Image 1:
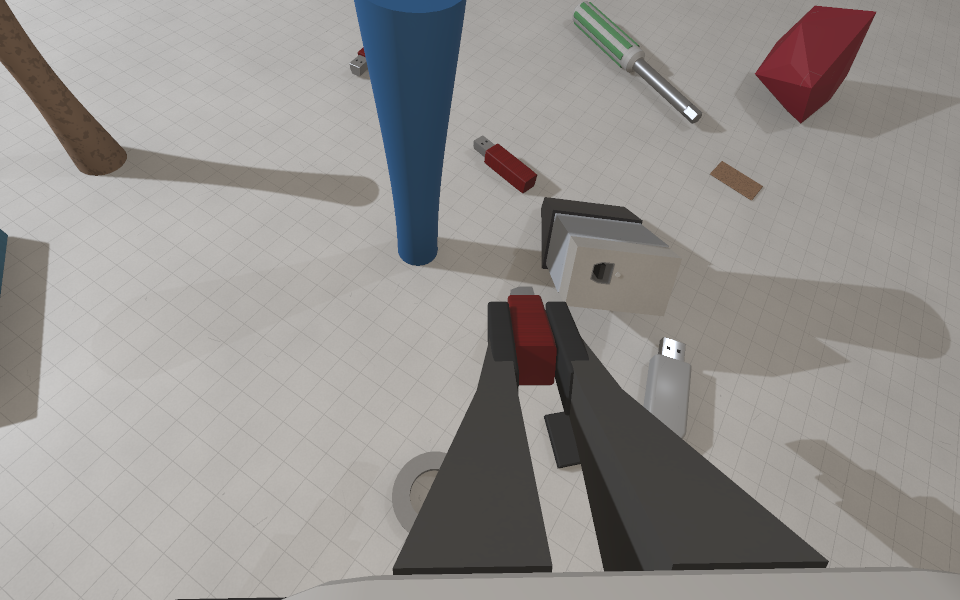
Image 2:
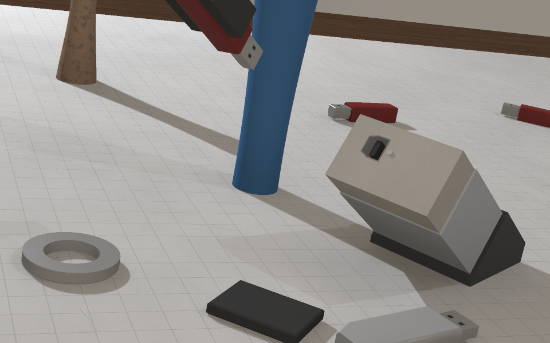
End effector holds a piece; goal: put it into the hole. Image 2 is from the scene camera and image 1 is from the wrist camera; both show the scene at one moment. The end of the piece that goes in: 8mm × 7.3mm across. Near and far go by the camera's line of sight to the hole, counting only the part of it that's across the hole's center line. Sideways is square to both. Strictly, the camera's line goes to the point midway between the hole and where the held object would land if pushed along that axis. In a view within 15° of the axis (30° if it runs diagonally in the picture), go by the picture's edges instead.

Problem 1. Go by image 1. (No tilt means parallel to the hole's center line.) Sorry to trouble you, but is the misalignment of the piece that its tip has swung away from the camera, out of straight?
Yes
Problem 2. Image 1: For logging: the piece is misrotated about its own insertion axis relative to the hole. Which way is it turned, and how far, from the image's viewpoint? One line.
counterclockwise 7 degrees
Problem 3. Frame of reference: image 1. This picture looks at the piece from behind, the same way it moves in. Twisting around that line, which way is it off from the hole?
Counterclockwise.
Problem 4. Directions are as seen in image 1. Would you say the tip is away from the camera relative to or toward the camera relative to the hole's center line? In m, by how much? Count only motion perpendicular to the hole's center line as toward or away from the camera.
0.0232 m toward
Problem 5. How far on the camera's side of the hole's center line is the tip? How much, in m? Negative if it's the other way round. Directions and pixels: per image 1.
0.0232
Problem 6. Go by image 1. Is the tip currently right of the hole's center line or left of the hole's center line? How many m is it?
0.0309 m left
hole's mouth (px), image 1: (602,272)
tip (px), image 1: (520,297)
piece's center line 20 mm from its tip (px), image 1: (526,321)
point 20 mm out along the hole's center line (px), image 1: (615,291)
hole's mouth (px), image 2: (374,147)
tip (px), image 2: (250,59)
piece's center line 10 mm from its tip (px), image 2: (238,43)
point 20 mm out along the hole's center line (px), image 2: (355,121)
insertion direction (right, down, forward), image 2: [0.43, 0.43, 0.79]
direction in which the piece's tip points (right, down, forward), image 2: [0.42, 0.47, 0.78]
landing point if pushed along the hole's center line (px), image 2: (296,113)
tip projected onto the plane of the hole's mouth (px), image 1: (512,258)
